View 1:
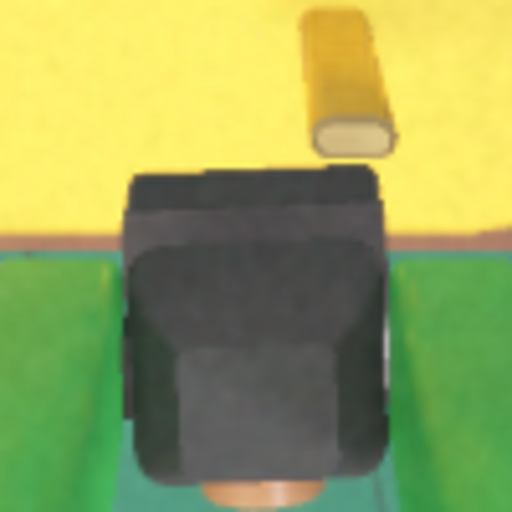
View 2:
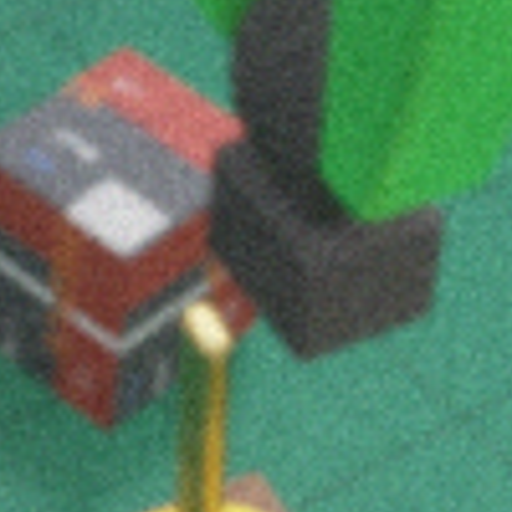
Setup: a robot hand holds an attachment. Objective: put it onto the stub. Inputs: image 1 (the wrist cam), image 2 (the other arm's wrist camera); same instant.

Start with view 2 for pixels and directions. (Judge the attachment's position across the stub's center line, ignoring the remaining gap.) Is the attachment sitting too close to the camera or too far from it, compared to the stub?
Too close

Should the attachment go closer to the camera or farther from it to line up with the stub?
Farther

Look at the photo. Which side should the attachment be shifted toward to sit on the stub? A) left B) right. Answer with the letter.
A

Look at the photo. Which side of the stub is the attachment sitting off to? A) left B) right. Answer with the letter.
B

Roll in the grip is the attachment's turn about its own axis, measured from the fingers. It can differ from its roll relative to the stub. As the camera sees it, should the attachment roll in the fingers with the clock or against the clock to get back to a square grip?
with the clock

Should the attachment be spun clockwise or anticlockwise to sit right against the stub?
clockwise
